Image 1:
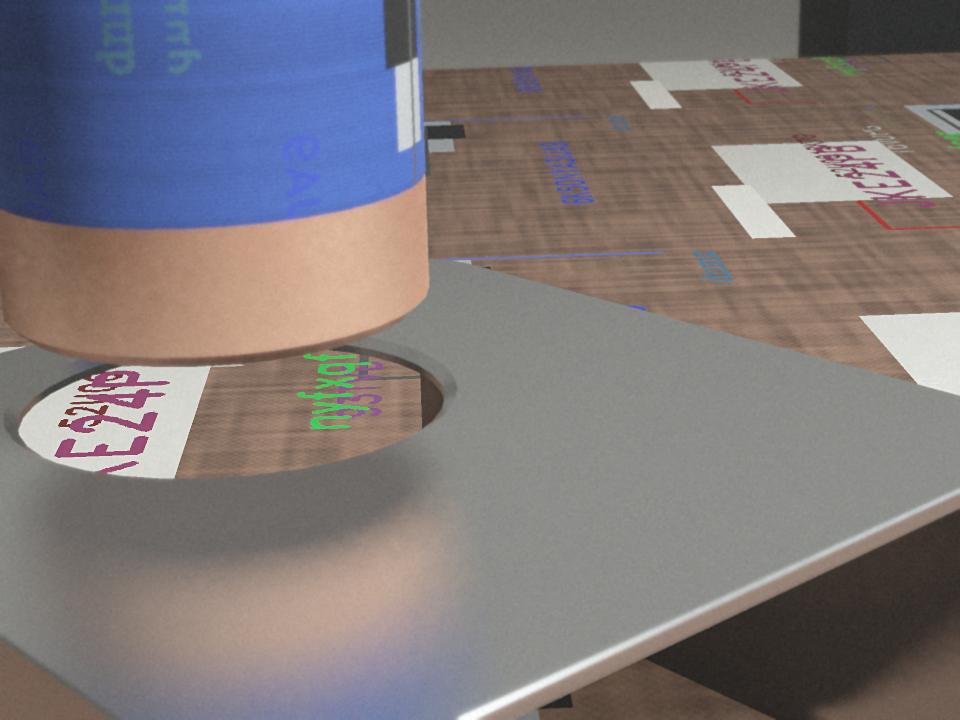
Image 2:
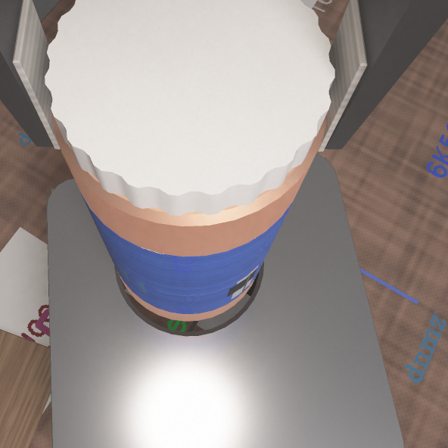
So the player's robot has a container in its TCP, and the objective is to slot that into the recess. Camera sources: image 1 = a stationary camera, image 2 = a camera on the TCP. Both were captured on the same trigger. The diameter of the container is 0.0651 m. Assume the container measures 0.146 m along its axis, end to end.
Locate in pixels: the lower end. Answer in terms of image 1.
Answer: [219, 305]

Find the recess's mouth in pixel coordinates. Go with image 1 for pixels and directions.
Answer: [233, 395]

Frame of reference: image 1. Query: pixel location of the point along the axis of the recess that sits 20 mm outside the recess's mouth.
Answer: [224, 272]

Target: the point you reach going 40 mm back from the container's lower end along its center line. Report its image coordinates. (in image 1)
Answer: [200, 46]

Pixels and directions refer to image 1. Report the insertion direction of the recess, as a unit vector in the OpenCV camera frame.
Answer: [0.03, 0.95, 0.31]

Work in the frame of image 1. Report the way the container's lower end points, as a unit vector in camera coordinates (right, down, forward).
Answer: [0.03, 0.95, 0.31]

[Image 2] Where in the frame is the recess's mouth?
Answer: [189, 258]

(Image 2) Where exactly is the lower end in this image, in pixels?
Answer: [188, 247]

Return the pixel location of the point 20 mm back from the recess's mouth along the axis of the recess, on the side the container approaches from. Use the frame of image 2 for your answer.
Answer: [189, 247]

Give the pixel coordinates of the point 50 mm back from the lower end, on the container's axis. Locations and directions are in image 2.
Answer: [188, 210]

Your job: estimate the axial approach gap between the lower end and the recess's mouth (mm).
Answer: 14.5 mm

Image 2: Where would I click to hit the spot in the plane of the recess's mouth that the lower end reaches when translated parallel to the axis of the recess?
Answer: [187, 255]

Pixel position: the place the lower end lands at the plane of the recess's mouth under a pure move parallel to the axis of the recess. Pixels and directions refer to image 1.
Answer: [226, 393]

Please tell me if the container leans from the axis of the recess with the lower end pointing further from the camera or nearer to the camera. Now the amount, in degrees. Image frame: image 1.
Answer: 0°

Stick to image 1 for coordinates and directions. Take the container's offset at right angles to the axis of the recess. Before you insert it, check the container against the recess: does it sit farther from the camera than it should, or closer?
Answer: Farther

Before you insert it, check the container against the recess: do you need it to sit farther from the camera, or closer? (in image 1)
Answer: Closer

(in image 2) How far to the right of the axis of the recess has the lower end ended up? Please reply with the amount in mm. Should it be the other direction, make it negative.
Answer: -0.6

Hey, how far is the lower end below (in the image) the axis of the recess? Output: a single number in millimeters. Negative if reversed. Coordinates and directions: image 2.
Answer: -1.3
